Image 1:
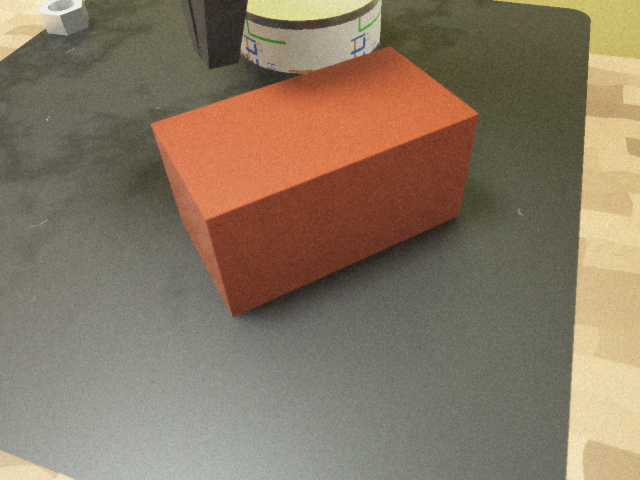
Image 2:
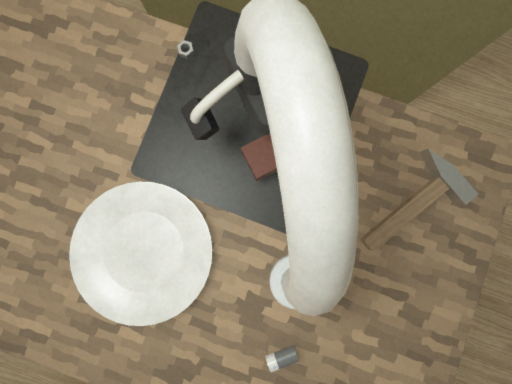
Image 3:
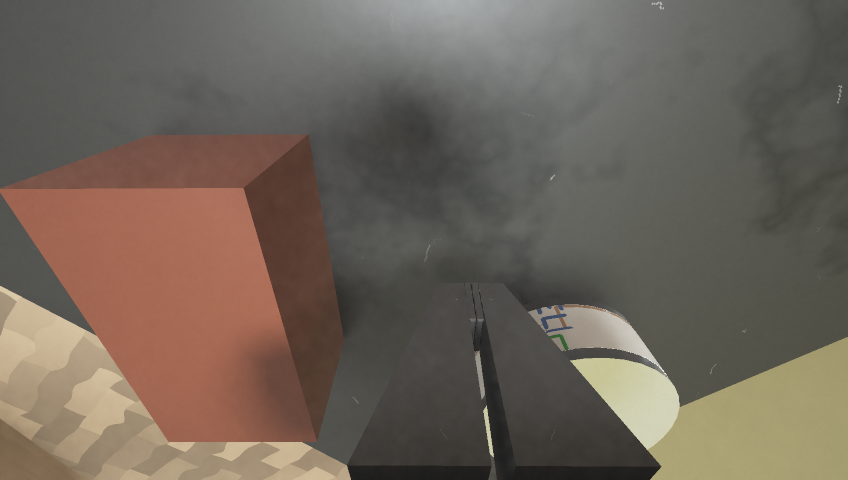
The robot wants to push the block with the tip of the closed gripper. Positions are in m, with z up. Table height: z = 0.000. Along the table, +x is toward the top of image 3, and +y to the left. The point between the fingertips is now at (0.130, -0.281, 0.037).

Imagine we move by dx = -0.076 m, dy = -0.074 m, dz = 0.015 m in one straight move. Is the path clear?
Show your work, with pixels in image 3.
Path of the gripper's tip: (469, 297) to (644, 469)
Height above the table: 0.037 m to 0.051 m
Nothing is in the way.
Answer: Yes
